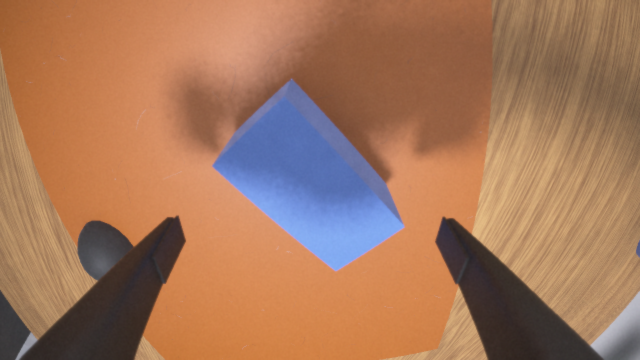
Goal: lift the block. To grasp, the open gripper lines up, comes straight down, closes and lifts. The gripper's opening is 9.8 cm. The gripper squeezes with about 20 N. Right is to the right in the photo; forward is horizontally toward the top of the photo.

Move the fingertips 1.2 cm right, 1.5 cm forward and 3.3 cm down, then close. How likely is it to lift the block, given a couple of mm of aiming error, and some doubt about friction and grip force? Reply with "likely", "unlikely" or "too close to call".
too close to call

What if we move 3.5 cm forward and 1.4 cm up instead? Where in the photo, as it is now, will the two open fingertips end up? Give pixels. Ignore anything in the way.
(140, 160) and (477, 162)

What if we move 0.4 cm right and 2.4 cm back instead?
(204, 272) and (433, 271)

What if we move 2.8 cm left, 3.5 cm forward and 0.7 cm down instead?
(109, 140) and (372, 135)

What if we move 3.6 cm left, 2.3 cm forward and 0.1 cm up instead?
(91, 177) and (348, 178)
